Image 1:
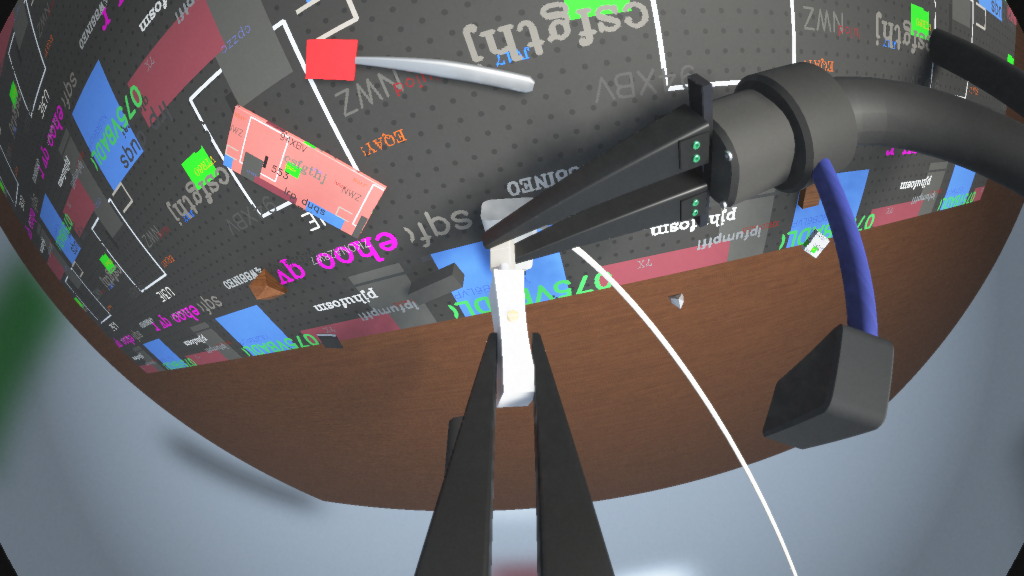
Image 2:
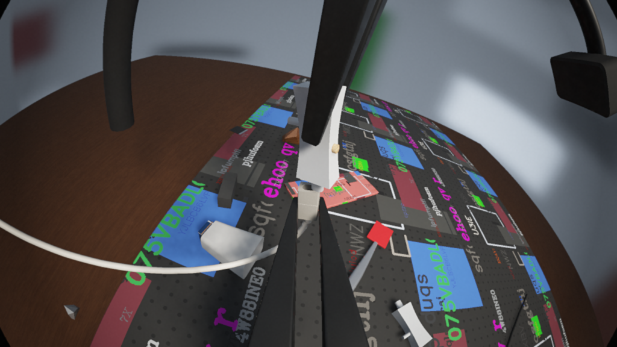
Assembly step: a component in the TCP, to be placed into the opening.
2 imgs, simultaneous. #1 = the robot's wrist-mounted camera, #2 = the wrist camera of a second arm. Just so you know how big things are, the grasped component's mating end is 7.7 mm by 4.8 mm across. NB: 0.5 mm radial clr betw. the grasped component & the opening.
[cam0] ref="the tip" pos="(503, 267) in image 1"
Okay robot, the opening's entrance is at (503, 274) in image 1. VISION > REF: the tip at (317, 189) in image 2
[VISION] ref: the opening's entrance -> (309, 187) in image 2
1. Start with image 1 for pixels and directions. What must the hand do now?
Swing the component's rear end 3 deg left, pivoting on its tip. Twist it 21 deg counterclockwise, as seen from its rear end. Shift the component 5.3 mm away from the camera. Then guide it straight in.
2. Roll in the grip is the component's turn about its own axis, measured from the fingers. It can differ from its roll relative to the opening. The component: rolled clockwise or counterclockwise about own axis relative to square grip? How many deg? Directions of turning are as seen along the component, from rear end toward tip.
clockwise, 10 deg
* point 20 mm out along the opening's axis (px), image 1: (504, 310)
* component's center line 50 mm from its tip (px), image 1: (513, 371)
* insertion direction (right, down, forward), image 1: [-0.04, -0.83, 0.56]
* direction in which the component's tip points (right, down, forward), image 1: [-0.09, -0.84, 0.54]
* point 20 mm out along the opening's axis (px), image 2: (310, 158)
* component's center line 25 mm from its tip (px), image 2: (318, 153)
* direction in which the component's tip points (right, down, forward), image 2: [0.00, 0.81, 0.58]
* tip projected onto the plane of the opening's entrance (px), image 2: (317, 189)
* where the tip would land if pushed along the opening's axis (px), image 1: (503, 267)
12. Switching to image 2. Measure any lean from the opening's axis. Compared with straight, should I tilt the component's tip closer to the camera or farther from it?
Closer to the camera.
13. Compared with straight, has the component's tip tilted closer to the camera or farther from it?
Farther from the camera.
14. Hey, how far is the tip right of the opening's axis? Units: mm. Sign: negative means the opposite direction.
4.9
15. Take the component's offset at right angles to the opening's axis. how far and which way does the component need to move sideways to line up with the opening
4.9 mm left
